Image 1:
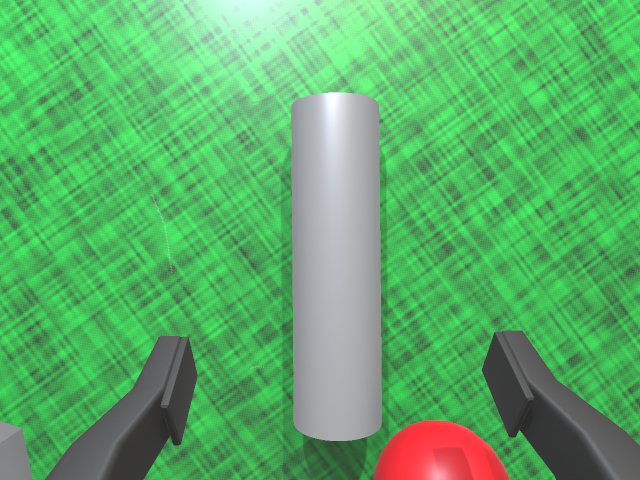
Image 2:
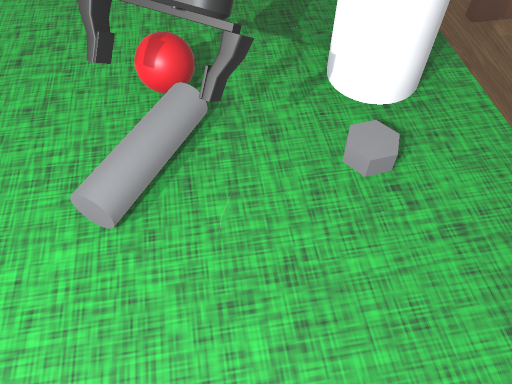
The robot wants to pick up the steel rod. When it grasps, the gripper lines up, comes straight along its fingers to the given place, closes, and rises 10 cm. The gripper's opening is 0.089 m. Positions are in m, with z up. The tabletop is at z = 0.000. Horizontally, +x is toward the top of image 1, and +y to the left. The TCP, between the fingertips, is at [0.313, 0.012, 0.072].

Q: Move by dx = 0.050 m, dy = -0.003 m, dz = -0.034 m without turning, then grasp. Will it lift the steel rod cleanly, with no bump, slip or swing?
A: No.

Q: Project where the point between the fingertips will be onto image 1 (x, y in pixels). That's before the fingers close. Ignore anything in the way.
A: [342, 199]

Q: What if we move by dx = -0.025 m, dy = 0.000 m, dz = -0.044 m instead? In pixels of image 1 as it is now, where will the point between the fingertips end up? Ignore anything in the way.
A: [333, 387]

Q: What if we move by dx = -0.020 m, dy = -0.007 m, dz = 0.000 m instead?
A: [365, 420]
